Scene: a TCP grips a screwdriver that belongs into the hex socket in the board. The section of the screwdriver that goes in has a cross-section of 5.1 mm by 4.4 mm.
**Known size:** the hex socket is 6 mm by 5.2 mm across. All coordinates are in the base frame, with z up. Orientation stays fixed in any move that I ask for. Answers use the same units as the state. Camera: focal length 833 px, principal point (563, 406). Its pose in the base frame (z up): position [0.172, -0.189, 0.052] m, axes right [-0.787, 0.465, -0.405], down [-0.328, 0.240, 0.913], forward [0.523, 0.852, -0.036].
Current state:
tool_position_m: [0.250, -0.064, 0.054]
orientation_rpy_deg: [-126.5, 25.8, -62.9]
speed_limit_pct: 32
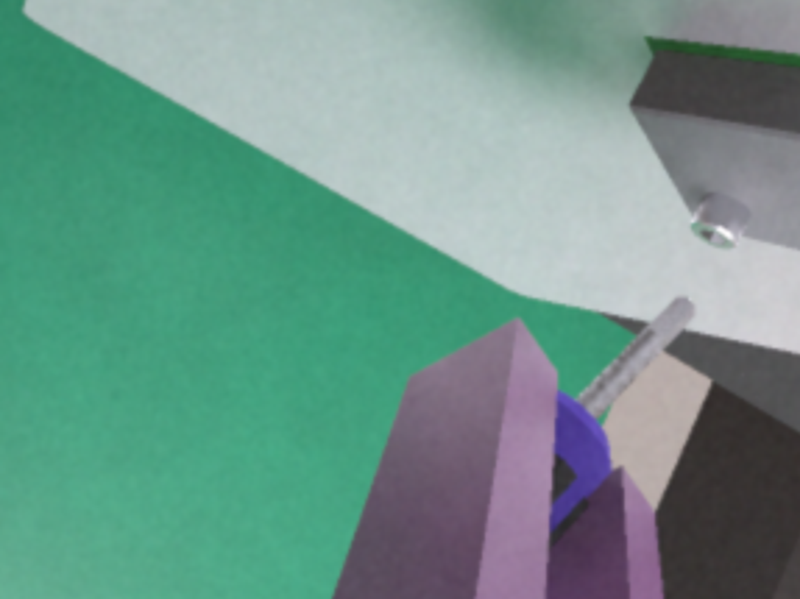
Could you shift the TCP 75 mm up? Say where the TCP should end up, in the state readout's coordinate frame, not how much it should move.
[0.250, -0.064, 0.129]
